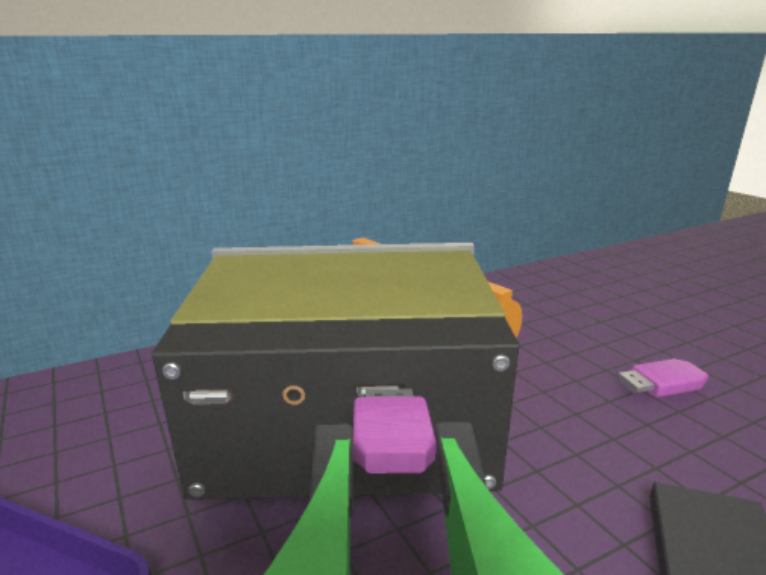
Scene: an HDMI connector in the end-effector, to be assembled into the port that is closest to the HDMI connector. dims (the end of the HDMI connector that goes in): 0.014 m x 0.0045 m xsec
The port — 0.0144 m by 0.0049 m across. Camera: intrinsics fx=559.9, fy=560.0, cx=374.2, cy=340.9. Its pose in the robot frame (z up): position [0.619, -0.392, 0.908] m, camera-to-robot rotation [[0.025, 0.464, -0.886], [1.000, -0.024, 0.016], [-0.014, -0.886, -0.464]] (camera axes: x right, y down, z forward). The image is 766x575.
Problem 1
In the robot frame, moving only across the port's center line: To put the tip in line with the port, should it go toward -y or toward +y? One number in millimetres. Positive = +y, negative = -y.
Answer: -2.4
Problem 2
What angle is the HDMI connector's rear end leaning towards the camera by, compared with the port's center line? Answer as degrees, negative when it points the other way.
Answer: 9
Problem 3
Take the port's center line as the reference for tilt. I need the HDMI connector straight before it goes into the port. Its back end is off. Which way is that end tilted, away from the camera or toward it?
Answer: Toward the camera.
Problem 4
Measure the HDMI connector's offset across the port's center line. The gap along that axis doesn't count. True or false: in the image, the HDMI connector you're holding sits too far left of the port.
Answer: False
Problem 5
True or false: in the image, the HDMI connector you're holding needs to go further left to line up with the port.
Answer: True
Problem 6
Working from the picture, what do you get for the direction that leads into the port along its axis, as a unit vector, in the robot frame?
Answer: [-1.00, 0.00, 0.00]
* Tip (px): (388, 395)
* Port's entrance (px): (380, 392)
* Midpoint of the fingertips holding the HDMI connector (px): (393, 434)
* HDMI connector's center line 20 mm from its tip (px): (391, 425)
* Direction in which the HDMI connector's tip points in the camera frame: [-0.02, -0.31, 0.95]
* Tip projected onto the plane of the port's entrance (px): (388, 390)
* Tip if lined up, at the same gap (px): (380, 398)
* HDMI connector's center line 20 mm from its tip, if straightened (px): (392, 436)
